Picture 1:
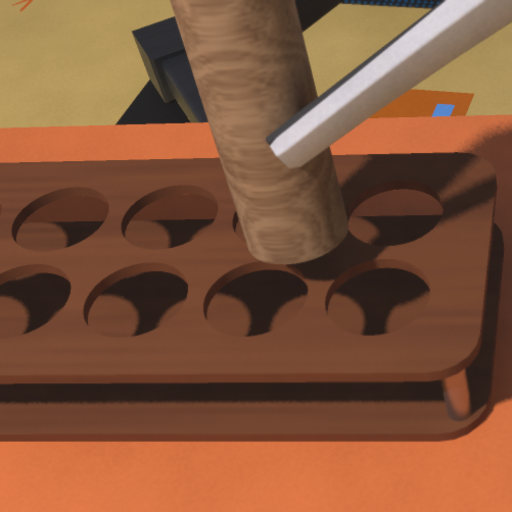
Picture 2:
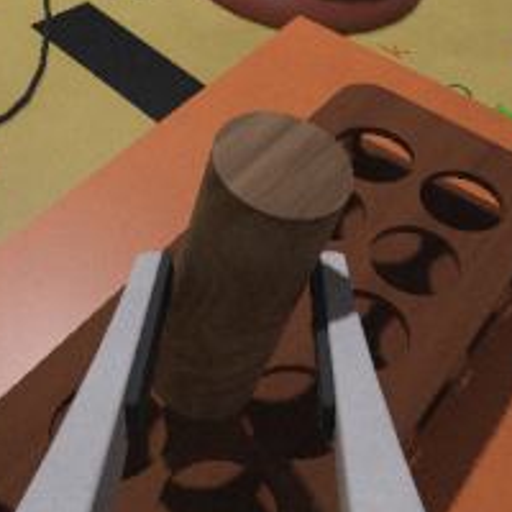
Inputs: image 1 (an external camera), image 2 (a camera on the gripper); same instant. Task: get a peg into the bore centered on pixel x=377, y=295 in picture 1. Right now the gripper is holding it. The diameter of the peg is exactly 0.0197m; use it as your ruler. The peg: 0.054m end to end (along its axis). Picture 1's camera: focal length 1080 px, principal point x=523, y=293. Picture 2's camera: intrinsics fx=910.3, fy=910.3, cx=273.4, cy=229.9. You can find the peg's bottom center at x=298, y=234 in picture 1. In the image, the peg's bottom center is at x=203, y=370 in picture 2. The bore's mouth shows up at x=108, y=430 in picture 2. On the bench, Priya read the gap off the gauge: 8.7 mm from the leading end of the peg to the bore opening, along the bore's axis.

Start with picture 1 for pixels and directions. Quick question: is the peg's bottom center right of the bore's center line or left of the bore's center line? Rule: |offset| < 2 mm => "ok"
left

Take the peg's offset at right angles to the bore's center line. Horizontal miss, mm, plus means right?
-11.5 mm

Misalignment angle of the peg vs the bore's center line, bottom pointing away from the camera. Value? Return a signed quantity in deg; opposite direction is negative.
-8

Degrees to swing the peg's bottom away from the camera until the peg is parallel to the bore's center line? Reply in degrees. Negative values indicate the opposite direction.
+8

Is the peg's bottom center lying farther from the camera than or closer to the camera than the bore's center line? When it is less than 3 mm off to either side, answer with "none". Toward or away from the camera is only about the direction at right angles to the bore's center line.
farther

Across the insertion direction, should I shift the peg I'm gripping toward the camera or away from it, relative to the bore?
I should shift it toward the camera.
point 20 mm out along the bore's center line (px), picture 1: x=359, y=219
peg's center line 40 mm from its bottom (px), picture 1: x=245, y=42
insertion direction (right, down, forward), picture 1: [0.07, 0.69, 0.72]
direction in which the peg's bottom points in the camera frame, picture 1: [0.10, 0.78, 0.61]
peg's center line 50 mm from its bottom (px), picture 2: x=276, y=181
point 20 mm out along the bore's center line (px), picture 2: x=107, y=364
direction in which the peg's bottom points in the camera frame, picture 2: [-0.26, 0.63, 0.73]
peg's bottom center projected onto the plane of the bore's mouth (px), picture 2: x=199, y=397
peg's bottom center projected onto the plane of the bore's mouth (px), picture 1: x=307, y=265
